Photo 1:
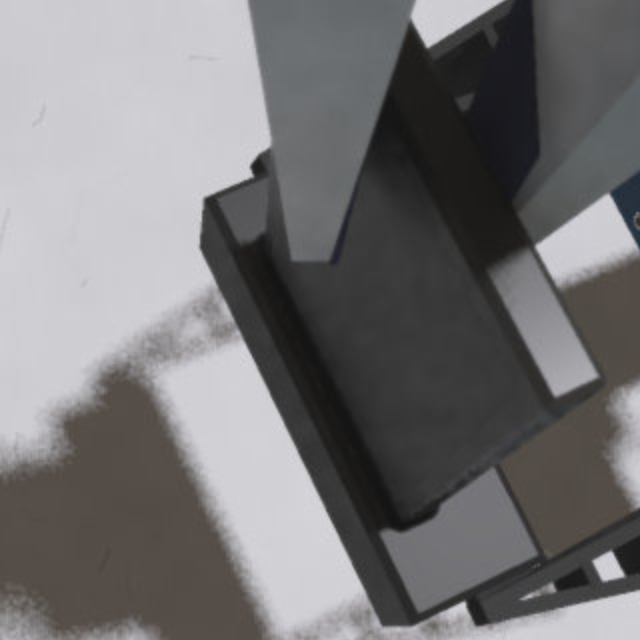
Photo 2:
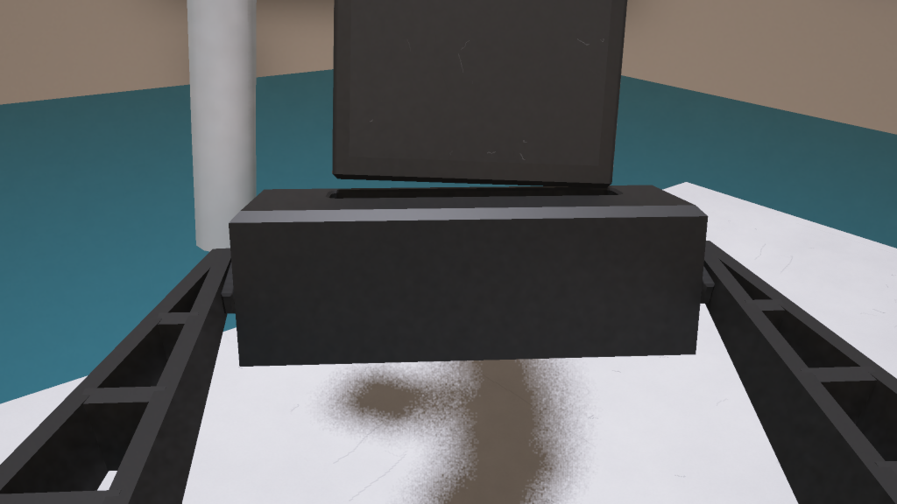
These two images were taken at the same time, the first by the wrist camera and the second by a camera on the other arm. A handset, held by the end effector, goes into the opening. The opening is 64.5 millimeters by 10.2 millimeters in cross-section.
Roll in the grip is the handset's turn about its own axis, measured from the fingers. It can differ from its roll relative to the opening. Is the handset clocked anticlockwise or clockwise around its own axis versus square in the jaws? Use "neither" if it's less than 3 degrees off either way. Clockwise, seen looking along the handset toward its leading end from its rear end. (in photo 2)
Anticlockwise
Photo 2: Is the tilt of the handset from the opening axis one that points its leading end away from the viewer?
No
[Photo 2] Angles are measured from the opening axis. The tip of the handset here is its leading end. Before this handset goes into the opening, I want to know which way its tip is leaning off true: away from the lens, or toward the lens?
Toward the lens
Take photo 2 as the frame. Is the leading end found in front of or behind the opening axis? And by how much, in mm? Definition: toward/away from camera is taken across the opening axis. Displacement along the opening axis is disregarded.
0 mm
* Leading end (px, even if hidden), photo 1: x=347, y=374
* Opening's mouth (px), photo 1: x=345, y=374
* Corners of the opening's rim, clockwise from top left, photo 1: x=251, y=240, x=297, y=220, x=441, y=511, x=394, y=534
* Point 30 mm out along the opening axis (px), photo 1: x=373, y=334
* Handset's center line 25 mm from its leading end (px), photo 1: x=361, y=339
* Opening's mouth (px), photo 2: x=475, y=192
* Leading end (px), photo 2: x=472, y=182
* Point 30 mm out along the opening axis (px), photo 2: x=476, y=53
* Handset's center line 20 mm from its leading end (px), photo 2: x=476, y=90
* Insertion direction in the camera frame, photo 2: [0.00, 0.97, 0.25]
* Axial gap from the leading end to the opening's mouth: 2 mm
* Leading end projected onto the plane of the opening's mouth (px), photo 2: x=472, y=192
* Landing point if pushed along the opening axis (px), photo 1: x=345, y=377
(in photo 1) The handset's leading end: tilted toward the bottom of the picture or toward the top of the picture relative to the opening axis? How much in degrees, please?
1 degree down
